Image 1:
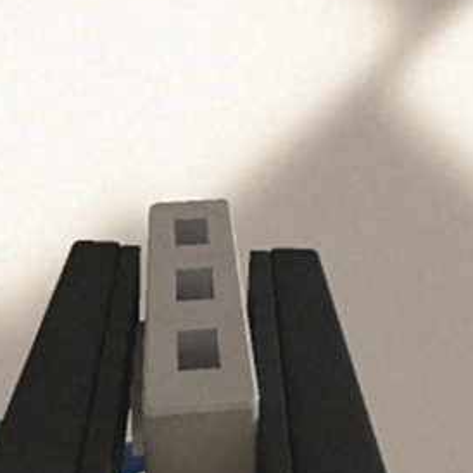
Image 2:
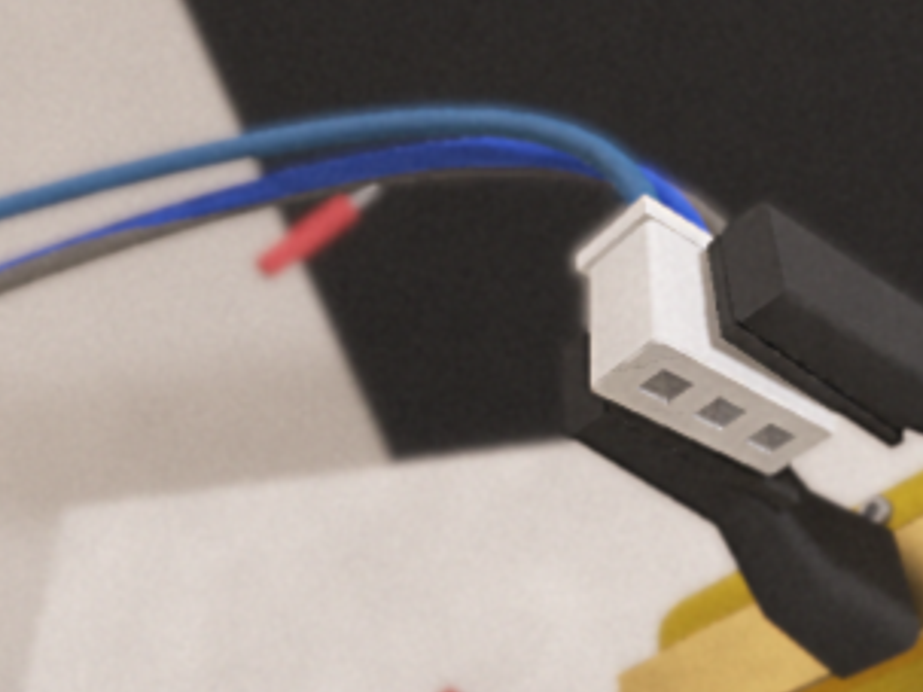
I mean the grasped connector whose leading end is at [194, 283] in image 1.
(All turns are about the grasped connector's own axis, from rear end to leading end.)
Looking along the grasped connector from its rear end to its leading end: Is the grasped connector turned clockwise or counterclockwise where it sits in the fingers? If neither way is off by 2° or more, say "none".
clockwise
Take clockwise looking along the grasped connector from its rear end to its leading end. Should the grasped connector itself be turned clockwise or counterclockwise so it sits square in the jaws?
counterclockwise
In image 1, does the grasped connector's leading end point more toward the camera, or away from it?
toward
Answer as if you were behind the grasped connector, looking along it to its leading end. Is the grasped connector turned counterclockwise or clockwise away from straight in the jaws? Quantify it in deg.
clockwise, 4.6°
